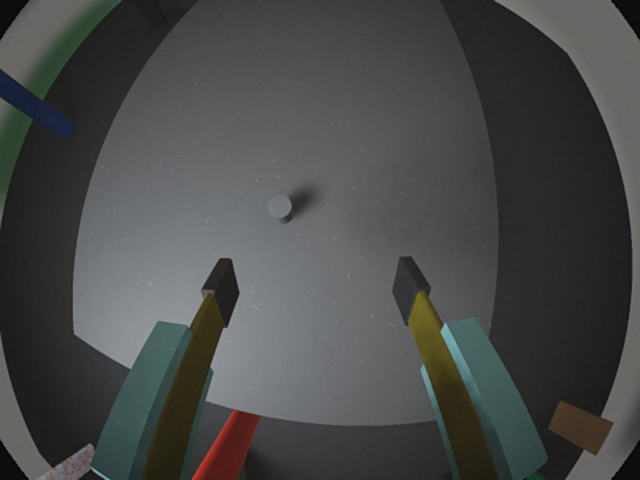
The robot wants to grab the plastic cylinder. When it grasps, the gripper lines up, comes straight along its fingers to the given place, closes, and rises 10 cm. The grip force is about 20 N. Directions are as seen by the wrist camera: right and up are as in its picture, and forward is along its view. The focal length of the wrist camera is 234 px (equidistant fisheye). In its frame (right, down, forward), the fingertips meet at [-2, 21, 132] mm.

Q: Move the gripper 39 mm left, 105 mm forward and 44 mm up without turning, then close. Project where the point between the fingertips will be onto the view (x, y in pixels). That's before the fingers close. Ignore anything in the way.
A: [280, 217]

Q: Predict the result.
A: It's held firmly, and lifts cleanly.
